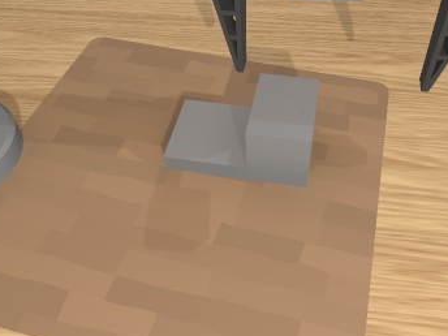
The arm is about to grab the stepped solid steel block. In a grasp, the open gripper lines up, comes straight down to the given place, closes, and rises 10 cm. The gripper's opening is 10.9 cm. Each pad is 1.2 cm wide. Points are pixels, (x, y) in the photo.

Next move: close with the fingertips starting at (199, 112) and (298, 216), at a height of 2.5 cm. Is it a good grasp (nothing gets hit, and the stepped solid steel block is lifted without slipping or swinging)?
No.
